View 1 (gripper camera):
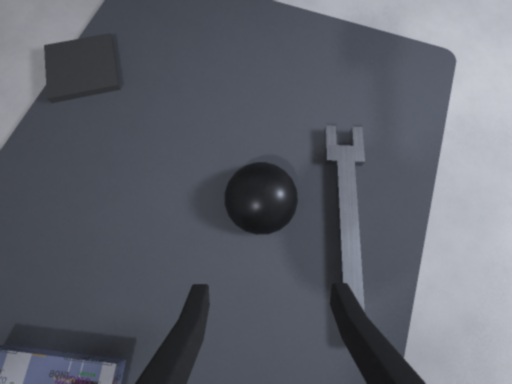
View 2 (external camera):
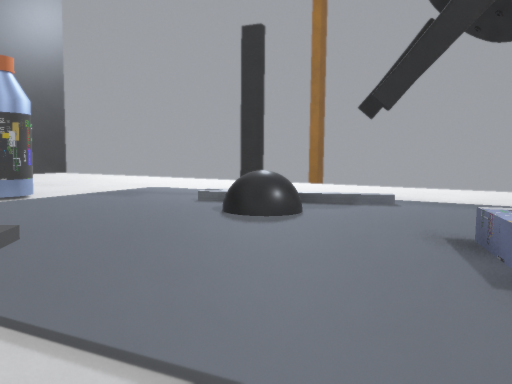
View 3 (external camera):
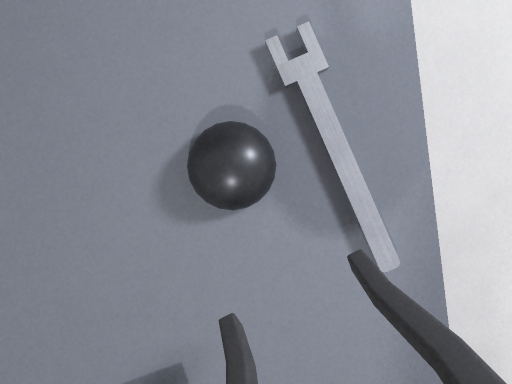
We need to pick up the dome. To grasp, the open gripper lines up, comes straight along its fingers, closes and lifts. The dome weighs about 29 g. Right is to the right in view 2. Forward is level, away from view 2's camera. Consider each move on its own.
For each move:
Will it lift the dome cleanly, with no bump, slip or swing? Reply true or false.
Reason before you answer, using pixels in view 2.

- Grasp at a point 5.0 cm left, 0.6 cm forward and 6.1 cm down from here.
Open fingertips: (294, 199) and (296, 191)
Their height above the table: 1.2 cm
Way in: clear.
The fingers overlap it by 0.4 cm from their tips.
They meet a corner or a slope.
That's too steep for friction to hold.
Answer: false

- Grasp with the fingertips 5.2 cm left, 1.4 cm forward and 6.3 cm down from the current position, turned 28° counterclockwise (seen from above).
Open fingertips: (275, 193) and (312, 201)
Their height above the table: 0.9 cm
Way in: clear.
The fingers overlap it by 0.7 cm from their tips.
They meet a corner or a slope.
That's too steep for friction to hold.
Answer: false
